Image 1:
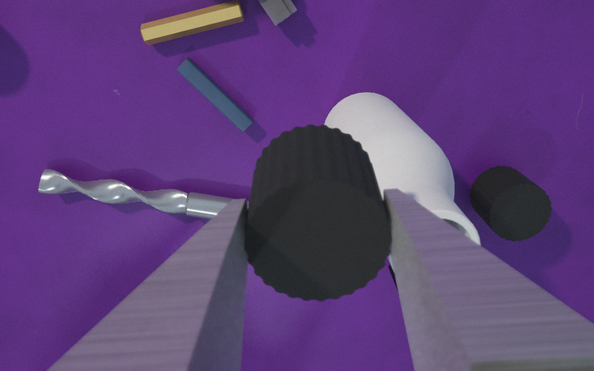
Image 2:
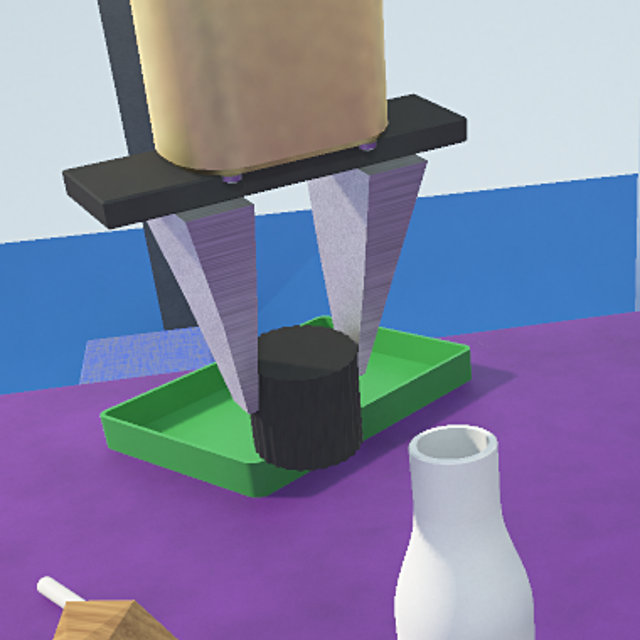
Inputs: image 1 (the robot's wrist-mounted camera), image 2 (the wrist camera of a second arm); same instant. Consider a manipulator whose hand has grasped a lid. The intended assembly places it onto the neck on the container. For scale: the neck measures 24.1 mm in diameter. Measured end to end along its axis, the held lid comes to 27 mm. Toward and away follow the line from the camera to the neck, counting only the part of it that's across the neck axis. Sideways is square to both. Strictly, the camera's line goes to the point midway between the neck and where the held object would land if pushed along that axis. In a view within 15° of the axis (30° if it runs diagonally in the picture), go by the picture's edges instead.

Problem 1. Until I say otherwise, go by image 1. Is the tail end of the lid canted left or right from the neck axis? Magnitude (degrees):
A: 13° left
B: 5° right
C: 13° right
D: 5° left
D

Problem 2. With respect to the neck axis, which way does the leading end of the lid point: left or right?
Right

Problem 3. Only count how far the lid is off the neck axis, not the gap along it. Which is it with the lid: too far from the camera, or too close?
Too close to the camera, 32.6 mm.

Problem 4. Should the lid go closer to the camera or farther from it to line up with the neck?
Farther

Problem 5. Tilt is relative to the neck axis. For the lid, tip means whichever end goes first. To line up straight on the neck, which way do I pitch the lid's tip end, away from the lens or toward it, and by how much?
Away from the lens, 7°

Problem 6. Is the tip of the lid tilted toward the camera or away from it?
toward
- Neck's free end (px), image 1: (435, 252)
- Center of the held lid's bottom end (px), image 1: (313, 180)
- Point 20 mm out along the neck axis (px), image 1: (460, 294)
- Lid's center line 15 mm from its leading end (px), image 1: (315, 212)
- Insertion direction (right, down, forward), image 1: [-0.03, -0.34, 0.94]
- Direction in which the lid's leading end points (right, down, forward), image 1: [0.00, -0.48, 0.88]
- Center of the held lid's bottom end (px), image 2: (308, 440)
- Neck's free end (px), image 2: (452, 443)
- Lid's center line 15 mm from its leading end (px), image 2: (303, 392)
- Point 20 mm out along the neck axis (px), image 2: (447, 373)
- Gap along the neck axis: 2.3 mm
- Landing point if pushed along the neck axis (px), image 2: (309, 448)
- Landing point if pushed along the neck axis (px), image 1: (313, 177)

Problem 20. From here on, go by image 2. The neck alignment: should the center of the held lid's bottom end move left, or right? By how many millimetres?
Right, 38.4 mm

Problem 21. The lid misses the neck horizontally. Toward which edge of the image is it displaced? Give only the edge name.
left
